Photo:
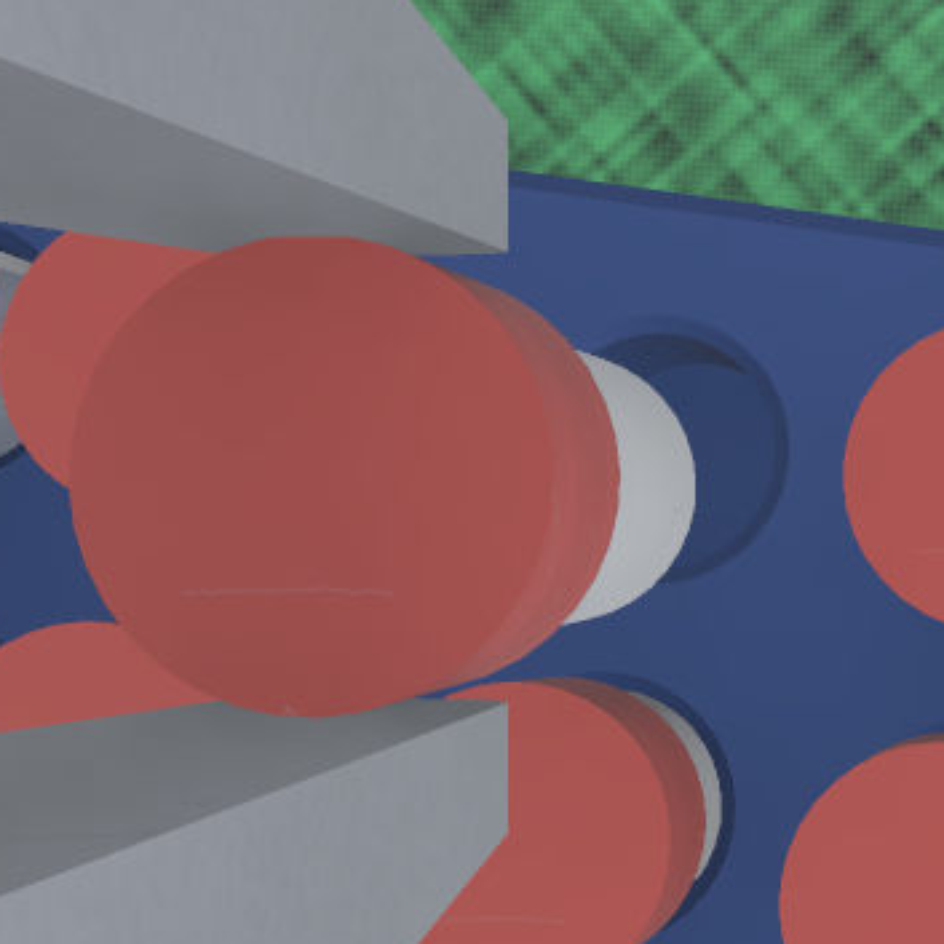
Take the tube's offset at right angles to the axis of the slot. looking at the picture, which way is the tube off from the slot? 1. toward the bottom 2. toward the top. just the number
1

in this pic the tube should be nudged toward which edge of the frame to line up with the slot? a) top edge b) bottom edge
a

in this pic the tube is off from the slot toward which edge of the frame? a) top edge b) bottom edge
b

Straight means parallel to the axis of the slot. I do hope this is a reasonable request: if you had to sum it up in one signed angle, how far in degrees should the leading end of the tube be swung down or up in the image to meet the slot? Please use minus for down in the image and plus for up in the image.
-3°

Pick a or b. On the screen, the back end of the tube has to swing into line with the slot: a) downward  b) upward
b

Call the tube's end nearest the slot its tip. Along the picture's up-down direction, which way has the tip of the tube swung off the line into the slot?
Upward
